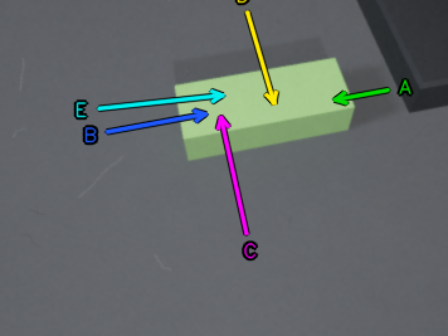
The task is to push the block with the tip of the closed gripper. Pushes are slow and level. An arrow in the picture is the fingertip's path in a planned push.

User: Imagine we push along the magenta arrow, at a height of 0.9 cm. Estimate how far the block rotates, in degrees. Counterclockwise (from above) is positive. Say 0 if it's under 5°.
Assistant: -25
